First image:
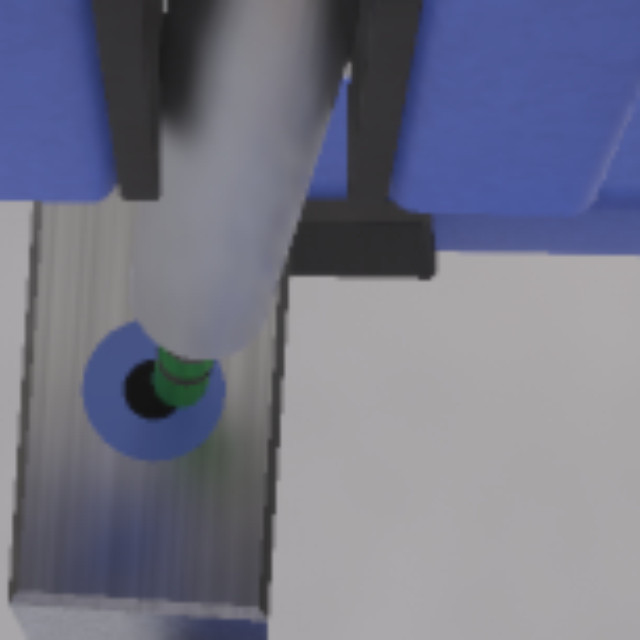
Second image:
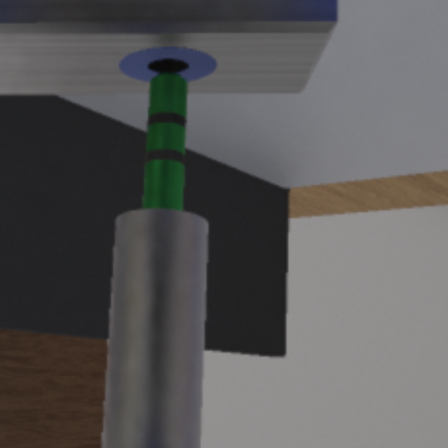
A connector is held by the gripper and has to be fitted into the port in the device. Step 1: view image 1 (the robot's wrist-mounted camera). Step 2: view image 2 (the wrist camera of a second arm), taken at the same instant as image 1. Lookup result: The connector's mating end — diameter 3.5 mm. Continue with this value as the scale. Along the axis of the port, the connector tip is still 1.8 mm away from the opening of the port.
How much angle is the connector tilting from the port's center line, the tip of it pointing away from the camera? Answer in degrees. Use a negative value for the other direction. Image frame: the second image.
6
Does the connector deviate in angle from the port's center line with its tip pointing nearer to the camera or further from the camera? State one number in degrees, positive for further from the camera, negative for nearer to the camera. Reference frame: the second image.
6
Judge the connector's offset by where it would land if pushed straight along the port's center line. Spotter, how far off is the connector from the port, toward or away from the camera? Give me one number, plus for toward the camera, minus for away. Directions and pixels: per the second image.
+1.7 mm
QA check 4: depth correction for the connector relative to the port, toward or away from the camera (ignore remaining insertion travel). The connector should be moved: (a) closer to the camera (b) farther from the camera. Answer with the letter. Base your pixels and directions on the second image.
b
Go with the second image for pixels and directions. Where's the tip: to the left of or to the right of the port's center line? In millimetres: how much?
right, 0.1 mm
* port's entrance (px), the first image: (153, 390)
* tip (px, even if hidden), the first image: (179, 383)
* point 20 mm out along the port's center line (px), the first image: (137, 265)
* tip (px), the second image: (169, 77)
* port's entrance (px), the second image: (168, 65)
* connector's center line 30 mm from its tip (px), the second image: (153, 407)
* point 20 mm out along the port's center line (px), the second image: (168, 276)
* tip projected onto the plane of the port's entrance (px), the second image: (169, 59)
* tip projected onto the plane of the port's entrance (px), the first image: (180, 392)
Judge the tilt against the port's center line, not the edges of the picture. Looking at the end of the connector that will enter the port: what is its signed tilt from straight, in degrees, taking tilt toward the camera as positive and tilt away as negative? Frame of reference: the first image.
2°
